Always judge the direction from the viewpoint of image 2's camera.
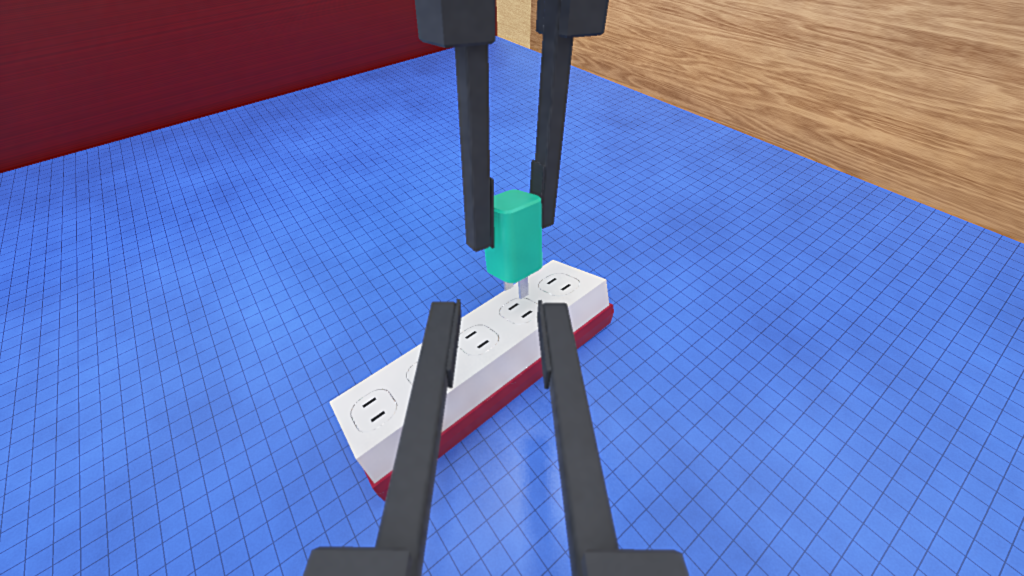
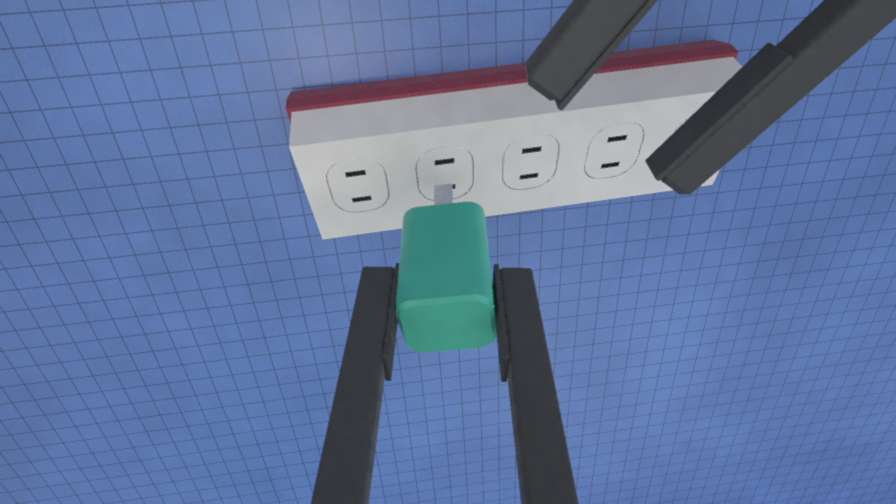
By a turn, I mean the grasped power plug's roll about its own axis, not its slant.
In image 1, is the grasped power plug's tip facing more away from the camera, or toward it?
away

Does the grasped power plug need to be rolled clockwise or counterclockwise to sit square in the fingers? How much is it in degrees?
clockwise, 8 degrees

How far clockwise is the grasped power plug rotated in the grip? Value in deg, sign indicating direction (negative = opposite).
-8
